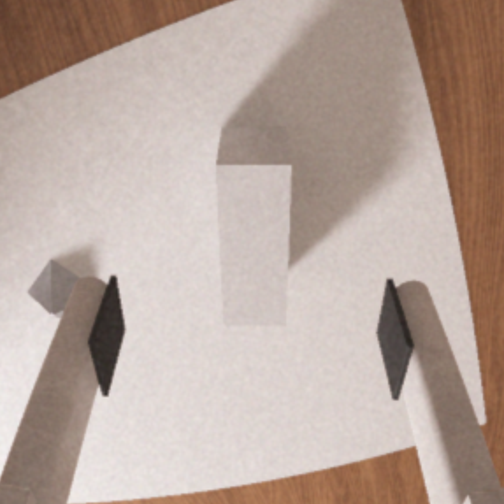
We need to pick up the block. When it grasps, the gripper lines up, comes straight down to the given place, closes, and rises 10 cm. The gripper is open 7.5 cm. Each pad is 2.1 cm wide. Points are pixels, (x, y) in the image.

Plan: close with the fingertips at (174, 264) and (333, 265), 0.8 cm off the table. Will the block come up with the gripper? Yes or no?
Yes
